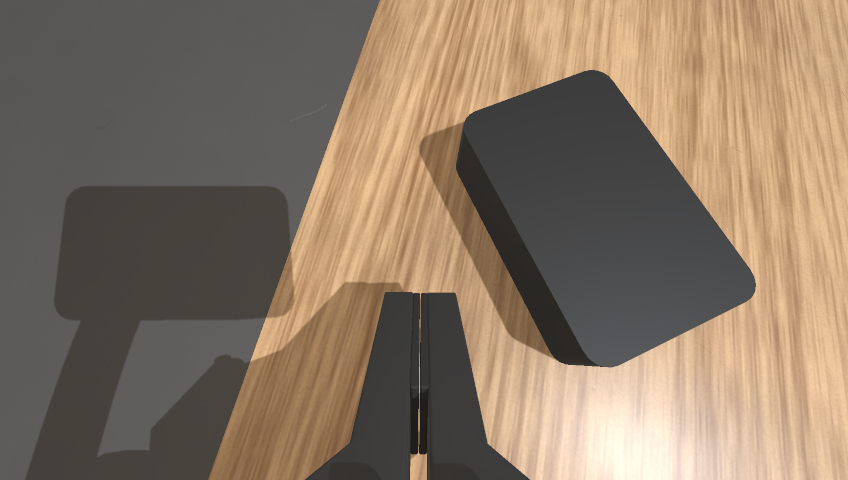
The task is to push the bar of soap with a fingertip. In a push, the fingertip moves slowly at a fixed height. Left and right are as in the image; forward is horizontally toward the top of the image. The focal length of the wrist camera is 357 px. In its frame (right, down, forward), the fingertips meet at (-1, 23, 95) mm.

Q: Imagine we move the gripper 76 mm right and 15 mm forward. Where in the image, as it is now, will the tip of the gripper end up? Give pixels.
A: (691, 270)

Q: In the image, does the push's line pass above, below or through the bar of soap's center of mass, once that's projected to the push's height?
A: Below it

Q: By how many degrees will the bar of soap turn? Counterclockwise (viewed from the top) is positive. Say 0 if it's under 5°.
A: 47

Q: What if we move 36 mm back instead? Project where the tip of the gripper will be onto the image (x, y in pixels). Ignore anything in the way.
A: (419, 479)

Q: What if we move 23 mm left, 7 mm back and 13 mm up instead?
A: (317, 350)
